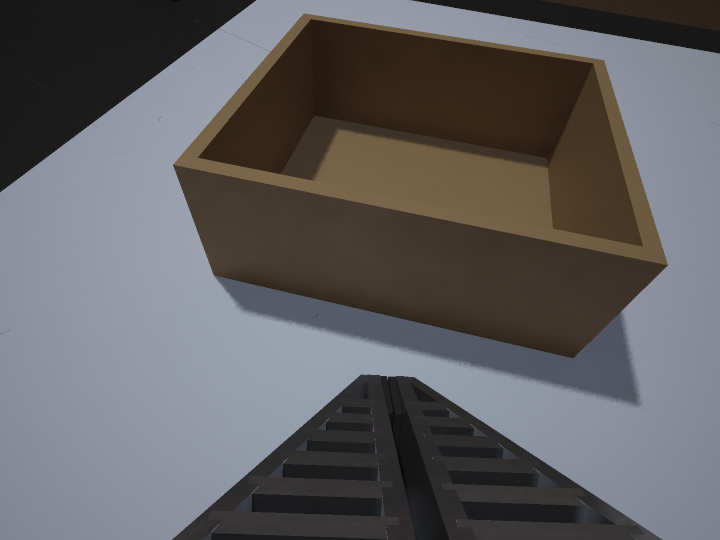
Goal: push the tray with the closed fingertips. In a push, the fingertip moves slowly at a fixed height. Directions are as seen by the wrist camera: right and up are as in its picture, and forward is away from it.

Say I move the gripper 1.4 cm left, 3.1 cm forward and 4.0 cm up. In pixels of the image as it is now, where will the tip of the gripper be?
(331, 242)

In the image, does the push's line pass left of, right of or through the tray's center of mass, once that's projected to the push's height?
Left of it

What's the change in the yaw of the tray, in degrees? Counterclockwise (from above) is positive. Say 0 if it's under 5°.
-14
